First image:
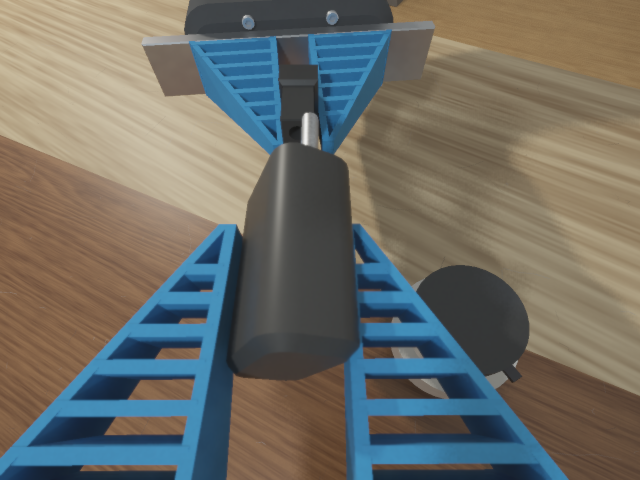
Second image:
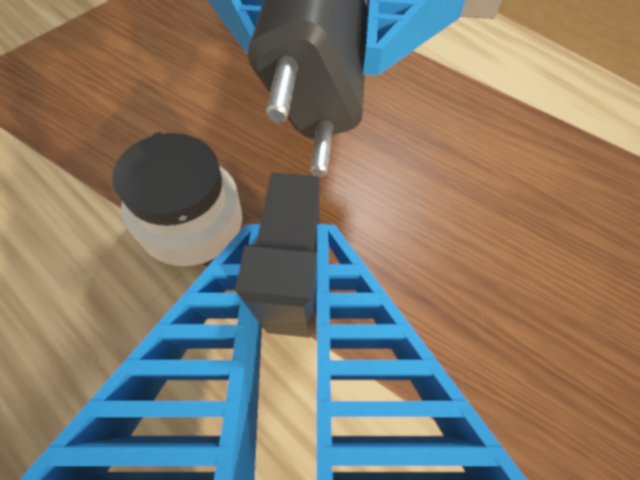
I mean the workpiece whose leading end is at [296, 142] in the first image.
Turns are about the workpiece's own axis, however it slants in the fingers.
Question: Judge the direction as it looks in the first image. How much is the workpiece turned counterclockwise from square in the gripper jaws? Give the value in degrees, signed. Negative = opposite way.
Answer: -26
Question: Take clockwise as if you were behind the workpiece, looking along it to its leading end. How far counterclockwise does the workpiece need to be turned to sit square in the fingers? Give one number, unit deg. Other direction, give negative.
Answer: 26
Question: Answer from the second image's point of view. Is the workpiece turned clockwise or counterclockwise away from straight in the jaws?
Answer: Counterclockwise
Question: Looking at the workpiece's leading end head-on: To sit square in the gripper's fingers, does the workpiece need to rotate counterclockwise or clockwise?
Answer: Clockwise
